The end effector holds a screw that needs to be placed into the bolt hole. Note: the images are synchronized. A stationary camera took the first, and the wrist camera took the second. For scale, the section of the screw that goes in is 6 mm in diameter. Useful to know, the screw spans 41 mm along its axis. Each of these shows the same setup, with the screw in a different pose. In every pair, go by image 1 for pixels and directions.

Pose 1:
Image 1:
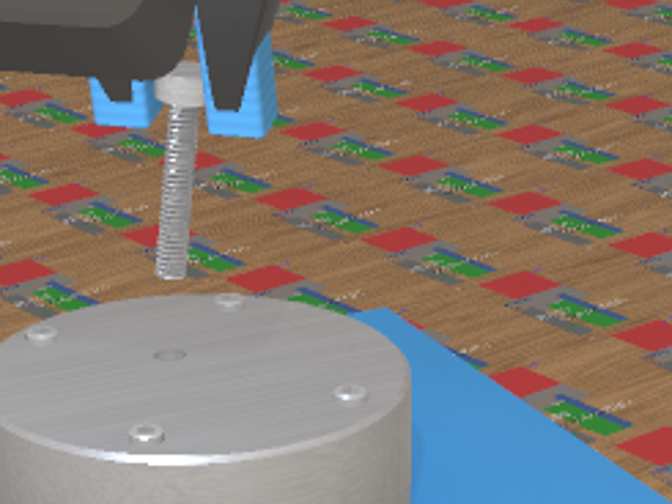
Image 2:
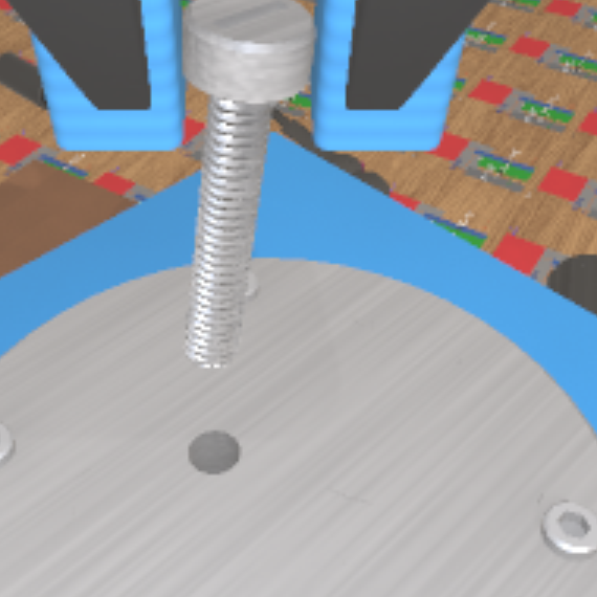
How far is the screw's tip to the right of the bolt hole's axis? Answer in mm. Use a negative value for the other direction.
1

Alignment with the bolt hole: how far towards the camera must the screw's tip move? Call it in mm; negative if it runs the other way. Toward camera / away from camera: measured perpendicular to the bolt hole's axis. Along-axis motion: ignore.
1

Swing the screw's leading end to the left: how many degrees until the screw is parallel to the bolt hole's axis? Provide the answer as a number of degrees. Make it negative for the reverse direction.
-6

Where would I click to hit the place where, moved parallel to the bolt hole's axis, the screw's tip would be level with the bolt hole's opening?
x=172, y=352

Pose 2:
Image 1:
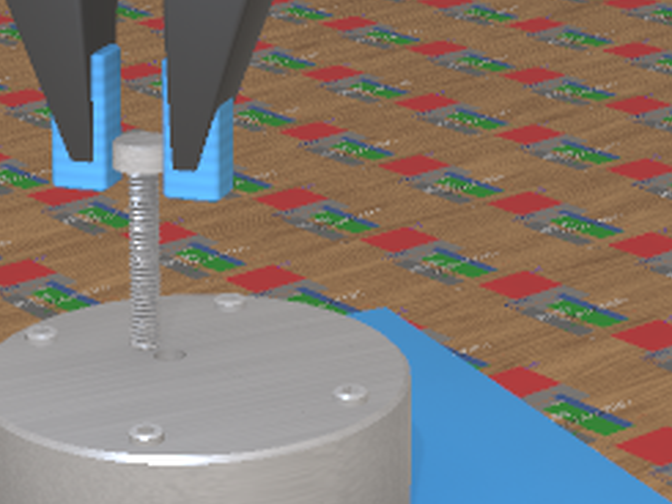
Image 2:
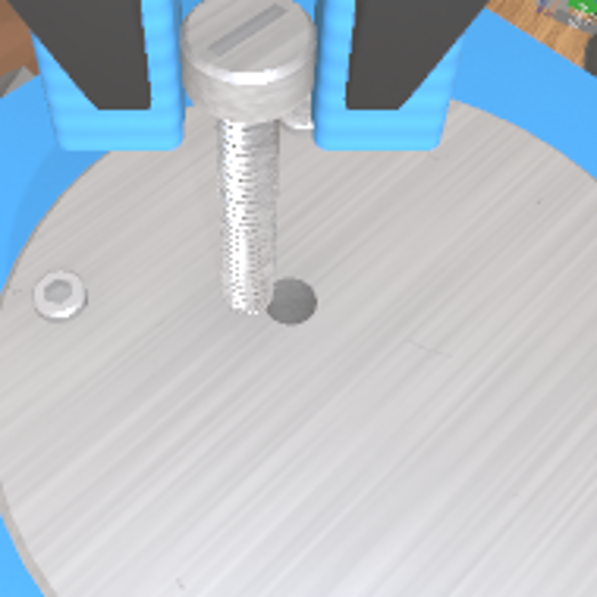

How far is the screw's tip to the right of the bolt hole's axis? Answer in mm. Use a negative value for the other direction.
-5

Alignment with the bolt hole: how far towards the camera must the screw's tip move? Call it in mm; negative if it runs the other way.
2

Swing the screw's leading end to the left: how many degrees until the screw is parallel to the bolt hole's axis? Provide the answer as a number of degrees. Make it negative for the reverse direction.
-1

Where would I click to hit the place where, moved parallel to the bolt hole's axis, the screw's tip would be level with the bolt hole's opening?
x=146, y=352

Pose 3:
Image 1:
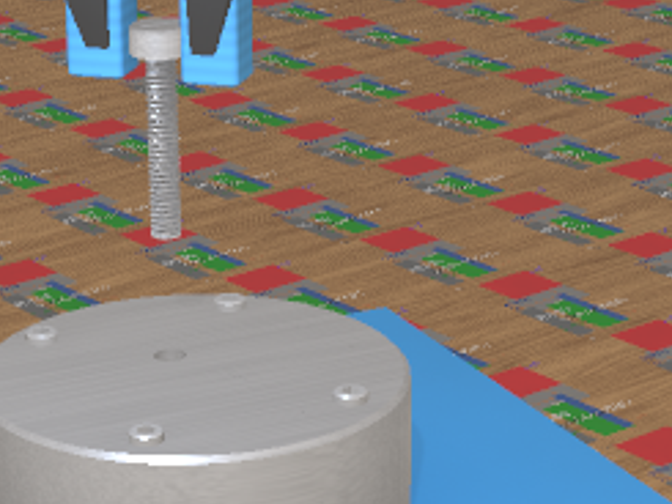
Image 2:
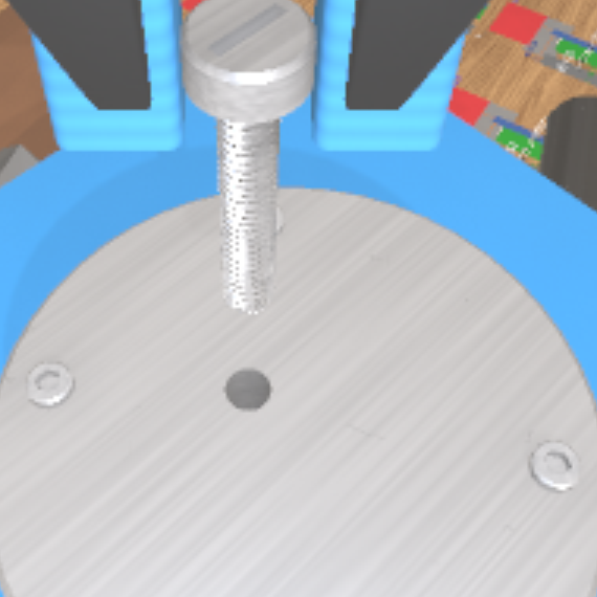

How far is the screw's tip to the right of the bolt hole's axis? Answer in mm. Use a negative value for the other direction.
0

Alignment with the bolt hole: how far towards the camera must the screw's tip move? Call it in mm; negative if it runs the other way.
0

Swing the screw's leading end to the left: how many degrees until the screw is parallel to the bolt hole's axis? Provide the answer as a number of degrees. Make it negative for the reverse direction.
0

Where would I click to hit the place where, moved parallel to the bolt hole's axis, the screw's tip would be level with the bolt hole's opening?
x=170, y=355
